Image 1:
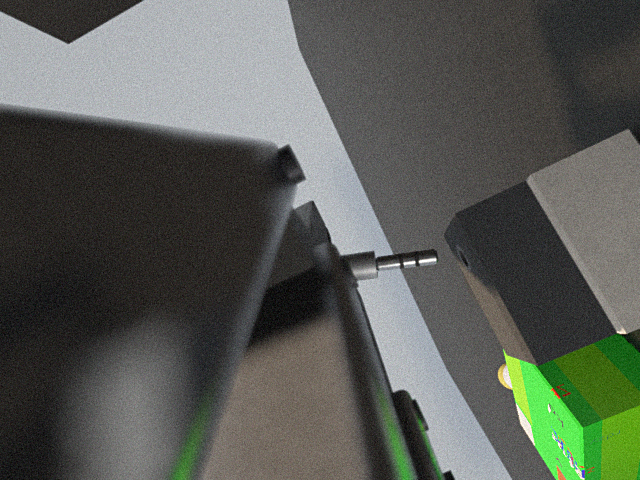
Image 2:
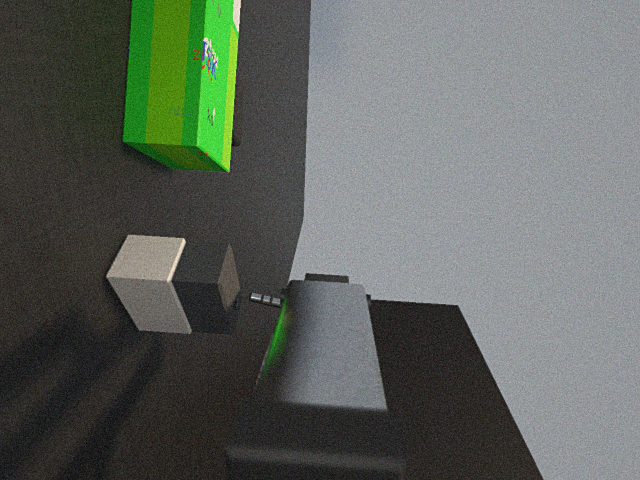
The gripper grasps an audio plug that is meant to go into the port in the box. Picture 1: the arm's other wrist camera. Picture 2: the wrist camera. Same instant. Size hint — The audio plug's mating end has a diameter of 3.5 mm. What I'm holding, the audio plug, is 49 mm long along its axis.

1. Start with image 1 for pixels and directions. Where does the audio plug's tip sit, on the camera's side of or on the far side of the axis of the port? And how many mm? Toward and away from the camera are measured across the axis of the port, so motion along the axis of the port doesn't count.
6.6 mm to the far side

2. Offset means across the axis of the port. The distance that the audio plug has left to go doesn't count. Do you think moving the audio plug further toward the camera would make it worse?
No
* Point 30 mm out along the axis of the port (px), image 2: [317, 310]
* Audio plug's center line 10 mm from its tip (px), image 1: [393, 262]
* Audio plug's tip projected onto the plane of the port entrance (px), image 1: [452, 249]

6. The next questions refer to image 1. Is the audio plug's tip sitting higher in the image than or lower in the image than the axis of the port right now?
Higher

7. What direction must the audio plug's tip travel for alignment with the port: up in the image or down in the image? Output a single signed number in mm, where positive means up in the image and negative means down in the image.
-2.8
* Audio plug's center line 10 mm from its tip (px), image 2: [274, 302]
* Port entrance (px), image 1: [463, 258]

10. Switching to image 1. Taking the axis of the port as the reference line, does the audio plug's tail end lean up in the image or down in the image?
Up

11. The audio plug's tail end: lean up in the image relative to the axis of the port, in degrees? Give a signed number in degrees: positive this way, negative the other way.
17
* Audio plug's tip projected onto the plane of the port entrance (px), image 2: [239, 295]
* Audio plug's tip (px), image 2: [249, 296]
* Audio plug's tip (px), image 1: [437, 256]
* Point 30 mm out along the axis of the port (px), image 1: [334, 316]
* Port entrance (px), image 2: [235, 304]
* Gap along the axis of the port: 3.7 mm
